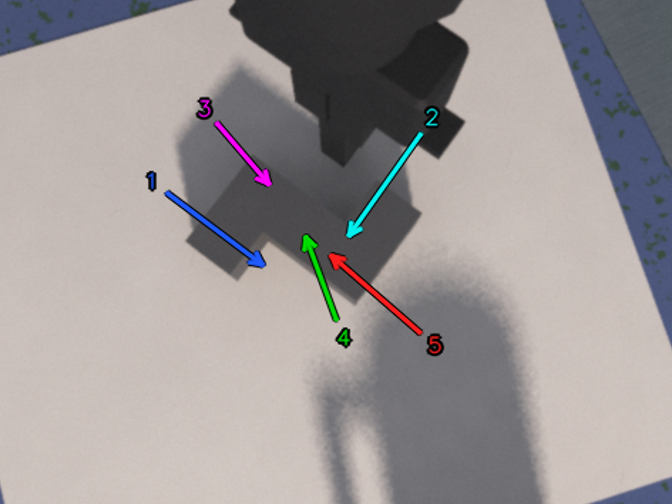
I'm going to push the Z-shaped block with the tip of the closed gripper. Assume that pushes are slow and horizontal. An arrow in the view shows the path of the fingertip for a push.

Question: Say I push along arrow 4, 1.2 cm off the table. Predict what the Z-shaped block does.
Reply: It slides, and turns counterclockwise by about 20° (seen from above).
